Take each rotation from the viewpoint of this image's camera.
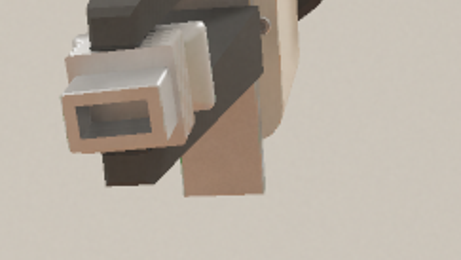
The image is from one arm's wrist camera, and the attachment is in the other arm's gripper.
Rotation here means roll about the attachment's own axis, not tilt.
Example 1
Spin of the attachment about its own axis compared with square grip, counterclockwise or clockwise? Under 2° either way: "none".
Counterclockwise
